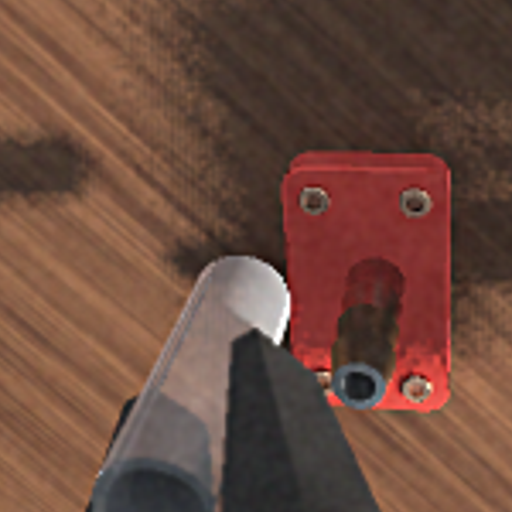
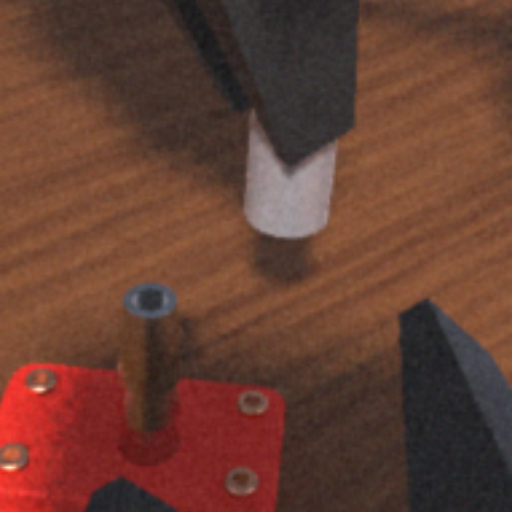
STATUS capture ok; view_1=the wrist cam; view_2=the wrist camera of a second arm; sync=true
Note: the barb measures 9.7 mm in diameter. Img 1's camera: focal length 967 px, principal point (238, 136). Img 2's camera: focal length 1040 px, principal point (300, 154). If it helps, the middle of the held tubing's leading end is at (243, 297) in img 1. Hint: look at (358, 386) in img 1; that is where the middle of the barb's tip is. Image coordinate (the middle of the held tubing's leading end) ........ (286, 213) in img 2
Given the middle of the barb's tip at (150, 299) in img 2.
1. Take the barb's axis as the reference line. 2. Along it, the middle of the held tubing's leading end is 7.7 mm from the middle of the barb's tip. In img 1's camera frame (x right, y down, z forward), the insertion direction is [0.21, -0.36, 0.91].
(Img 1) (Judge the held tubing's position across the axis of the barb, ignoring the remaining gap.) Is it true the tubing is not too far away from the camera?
Yes
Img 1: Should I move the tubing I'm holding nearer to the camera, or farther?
I should move it farther.
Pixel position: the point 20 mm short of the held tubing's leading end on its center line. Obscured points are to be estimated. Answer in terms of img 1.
(205, 389)
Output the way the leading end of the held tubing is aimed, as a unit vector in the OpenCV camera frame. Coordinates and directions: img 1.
[0.21, -0.36, 0.91]
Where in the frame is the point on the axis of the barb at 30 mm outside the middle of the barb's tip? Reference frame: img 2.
(152, 117)
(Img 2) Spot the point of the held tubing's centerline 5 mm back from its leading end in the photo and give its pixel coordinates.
(288, 186)
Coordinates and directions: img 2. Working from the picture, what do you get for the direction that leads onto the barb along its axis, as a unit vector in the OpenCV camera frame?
[-0.09, 0.84, 0.53]
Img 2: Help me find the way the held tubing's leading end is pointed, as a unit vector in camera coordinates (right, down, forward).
[-0.09, 0.84, 0.53]
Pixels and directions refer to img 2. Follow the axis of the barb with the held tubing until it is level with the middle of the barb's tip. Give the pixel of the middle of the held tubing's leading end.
(282, 254)
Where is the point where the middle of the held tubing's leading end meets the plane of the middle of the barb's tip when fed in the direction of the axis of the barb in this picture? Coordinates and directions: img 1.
(254, 268)
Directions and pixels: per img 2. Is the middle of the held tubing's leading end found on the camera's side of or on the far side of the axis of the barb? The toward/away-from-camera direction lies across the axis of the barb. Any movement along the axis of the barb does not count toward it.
far side
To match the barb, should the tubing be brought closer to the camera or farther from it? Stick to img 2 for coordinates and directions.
Closer
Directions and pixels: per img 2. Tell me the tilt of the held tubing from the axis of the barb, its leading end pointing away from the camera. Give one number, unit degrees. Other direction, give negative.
0
